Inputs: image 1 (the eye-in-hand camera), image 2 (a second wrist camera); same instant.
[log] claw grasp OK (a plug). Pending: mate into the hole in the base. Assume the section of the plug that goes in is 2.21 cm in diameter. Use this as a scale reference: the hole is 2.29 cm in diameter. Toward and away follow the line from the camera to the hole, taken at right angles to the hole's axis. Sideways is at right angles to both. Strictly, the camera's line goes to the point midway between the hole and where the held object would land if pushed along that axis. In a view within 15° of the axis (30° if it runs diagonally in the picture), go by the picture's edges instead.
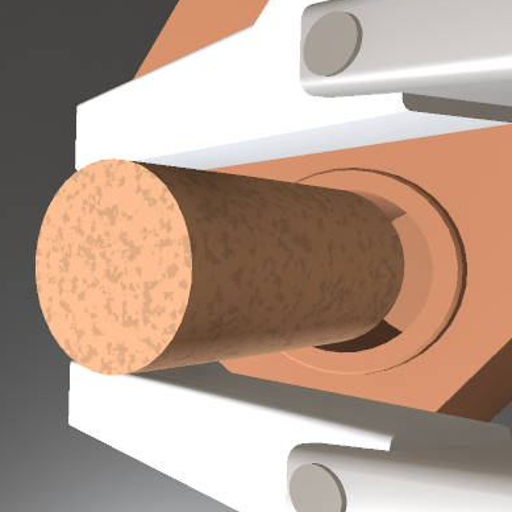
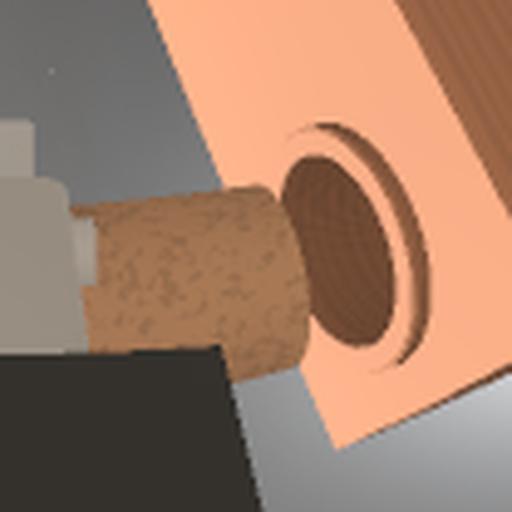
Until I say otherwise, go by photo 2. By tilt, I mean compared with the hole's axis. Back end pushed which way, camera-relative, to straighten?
Toward the camera.

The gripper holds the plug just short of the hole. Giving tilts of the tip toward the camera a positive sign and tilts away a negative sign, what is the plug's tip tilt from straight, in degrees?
+8°

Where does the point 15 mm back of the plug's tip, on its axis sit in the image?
[129, 303]

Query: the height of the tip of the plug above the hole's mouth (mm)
8.3 mm

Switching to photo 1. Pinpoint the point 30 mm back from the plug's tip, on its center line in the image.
[162, 266]

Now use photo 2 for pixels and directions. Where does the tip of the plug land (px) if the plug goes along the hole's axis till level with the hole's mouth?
[341, 254]

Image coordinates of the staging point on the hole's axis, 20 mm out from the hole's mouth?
[162, 303]

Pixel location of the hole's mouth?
[333, 252]

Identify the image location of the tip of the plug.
[273, 276]

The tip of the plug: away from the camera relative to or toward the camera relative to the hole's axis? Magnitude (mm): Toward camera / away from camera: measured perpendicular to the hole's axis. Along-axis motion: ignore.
Toward, 1.6 mm

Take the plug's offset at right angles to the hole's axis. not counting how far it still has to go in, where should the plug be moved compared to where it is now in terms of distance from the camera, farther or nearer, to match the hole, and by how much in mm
farther, 1.6 mm

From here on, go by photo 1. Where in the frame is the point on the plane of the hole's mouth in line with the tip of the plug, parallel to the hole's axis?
[349, 266]

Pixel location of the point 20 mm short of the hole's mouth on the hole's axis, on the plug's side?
[269, 269]

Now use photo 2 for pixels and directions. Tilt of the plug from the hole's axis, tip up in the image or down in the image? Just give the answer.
Down

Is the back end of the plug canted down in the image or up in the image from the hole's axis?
Up

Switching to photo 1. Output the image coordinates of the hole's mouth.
[338, 271]

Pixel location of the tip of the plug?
[323, 265]
